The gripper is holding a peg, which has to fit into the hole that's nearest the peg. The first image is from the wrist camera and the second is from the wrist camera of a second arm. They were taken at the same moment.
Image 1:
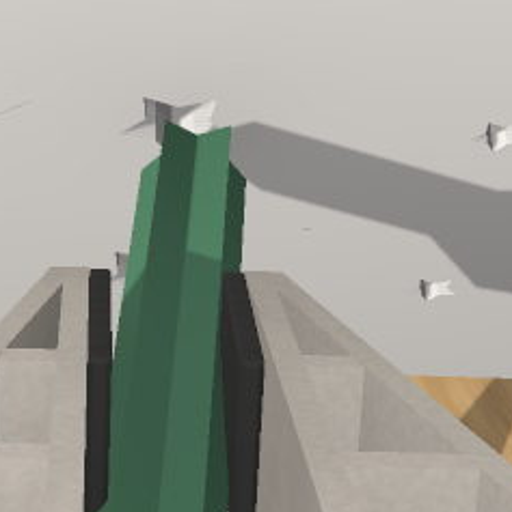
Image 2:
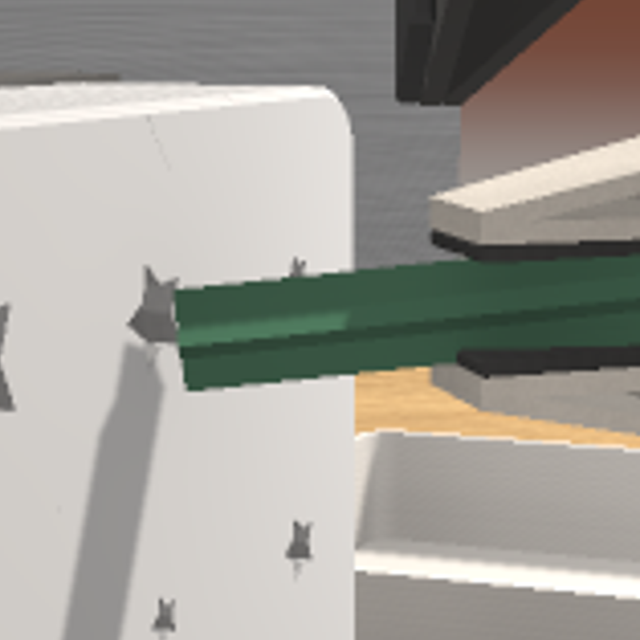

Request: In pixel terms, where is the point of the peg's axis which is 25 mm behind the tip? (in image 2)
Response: (391, 316)

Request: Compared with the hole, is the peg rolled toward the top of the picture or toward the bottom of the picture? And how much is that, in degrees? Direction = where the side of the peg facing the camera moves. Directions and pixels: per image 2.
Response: 1° down

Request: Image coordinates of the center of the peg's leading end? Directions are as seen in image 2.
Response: (180, 338)

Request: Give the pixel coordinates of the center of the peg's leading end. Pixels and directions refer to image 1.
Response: (195, 160)

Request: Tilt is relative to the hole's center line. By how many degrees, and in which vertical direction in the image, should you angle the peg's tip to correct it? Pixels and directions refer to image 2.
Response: 10° up

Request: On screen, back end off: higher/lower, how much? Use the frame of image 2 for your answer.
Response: Higher, 10°

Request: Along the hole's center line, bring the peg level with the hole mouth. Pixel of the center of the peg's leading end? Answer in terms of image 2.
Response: (151, 336)

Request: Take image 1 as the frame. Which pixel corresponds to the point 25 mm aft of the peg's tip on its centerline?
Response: (181, 290)

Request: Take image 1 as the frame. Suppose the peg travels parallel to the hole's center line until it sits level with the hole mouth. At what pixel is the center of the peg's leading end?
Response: (194, 132)

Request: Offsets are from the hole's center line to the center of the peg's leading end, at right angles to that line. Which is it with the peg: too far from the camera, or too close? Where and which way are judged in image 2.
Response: Too close to the camera, 0.9 mm.

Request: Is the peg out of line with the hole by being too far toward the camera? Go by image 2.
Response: Yes

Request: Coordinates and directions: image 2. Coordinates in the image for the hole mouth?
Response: (156, 316)

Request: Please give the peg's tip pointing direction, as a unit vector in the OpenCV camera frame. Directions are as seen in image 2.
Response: [-0.99, 0.11, -0.01]

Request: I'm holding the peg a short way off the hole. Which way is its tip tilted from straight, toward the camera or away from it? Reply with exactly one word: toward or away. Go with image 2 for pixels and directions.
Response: toward

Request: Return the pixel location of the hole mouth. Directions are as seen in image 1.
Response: (176, 125)

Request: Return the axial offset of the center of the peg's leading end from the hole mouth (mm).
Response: 3.8

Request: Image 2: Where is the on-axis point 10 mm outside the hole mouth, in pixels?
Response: (231, 321)

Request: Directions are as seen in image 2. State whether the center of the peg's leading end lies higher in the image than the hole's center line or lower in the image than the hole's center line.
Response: Lower
